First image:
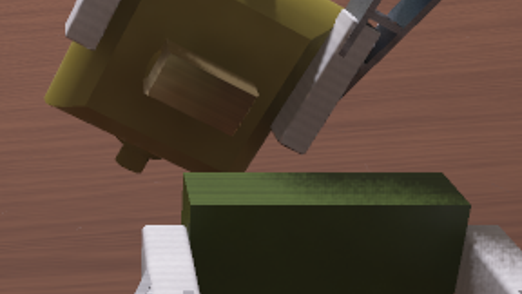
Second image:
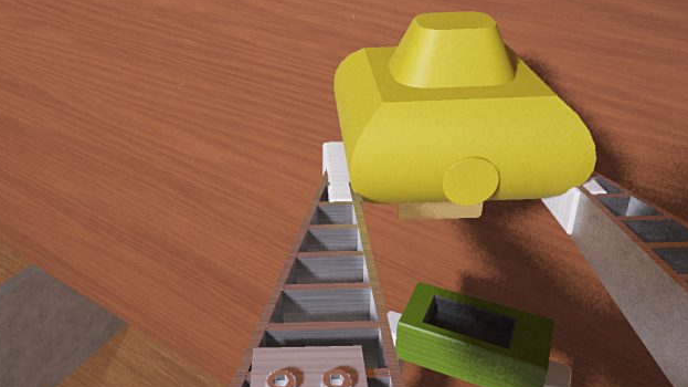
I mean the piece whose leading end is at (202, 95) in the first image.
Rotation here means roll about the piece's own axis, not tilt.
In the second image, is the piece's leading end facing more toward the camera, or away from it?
away
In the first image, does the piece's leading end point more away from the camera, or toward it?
toward
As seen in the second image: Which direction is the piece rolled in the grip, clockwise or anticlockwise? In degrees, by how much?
0 degrees
